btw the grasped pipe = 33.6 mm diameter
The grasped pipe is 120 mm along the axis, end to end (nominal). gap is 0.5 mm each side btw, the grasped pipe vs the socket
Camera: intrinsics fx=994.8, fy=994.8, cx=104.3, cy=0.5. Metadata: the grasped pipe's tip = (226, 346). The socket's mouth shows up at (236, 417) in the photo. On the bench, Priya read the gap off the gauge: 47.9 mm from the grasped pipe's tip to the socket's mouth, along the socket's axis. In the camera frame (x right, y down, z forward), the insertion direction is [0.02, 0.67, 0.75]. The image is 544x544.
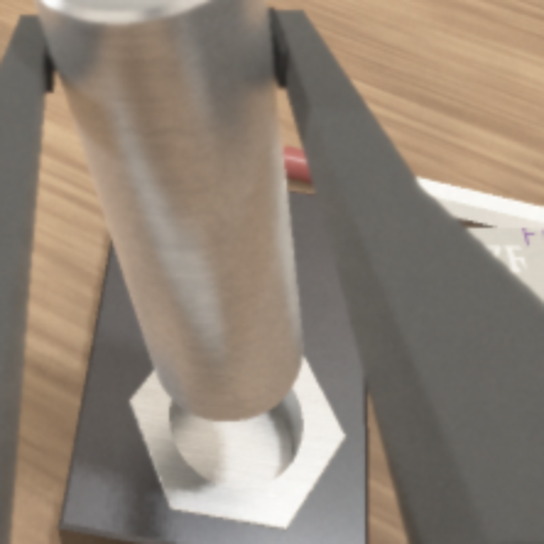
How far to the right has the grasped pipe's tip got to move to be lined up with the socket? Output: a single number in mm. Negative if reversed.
+6
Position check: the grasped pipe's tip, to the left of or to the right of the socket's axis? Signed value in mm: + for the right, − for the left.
-6
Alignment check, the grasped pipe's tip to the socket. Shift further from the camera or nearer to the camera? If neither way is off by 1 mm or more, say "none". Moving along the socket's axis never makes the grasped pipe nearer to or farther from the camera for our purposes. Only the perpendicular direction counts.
further
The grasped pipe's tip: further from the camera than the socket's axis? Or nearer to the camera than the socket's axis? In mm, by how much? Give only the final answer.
nearer, 3 mm
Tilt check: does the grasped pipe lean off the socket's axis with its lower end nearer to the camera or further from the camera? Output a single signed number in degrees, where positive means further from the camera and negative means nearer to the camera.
-2.1
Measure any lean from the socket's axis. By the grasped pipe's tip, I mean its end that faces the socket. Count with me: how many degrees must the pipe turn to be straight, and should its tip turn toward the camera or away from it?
2.1 degrees, away from the camera.
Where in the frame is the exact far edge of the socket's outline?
(248, 354)
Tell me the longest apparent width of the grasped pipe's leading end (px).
152 px
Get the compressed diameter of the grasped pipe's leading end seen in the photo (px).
142 px
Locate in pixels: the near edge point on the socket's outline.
(222, 485)
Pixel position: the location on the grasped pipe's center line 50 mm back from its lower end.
(199, 218)
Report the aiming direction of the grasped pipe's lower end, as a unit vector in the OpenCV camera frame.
[0.19, 0.72, 0.67]
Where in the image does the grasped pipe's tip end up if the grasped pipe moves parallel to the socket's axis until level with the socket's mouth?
(212, 422)
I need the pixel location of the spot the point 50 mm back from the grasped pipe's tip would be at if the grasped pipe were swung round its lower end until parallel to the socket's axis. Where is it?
(246, 236)
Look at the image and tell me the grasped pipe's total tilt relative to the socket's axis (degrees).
11.0°
